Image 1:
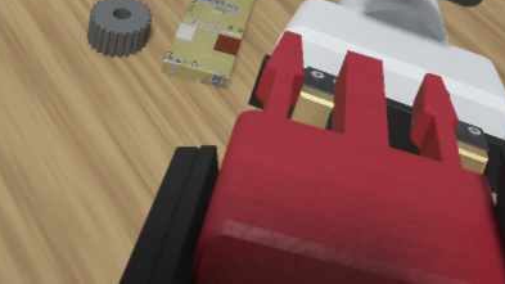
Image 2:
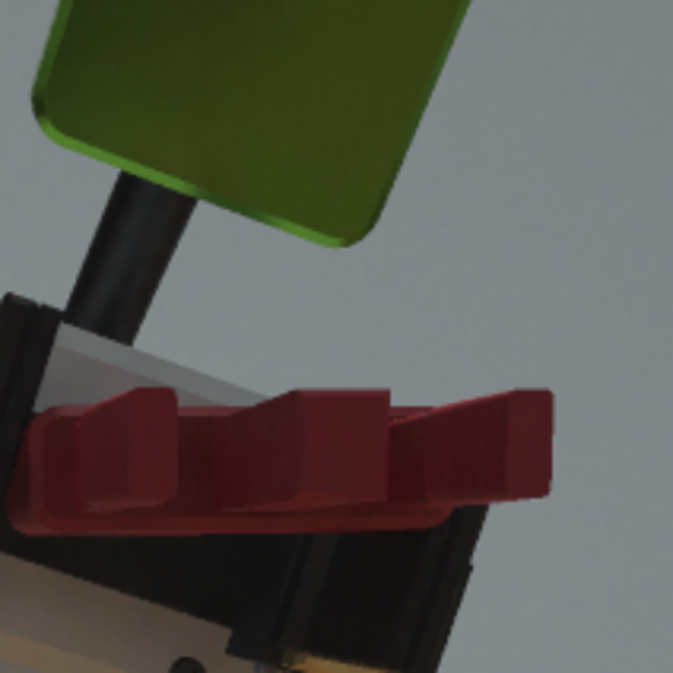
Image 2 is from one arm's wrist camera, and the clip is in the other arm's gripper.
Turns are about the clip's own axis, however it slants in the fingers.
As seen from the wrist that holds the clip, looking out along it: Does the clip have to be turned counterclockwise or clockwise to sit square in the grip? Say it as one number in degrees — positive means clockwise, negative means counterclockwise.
-19
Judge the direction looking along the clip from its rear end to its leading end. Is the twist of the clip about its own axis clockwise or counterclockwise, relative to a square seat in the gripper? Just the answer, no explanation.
clockwise
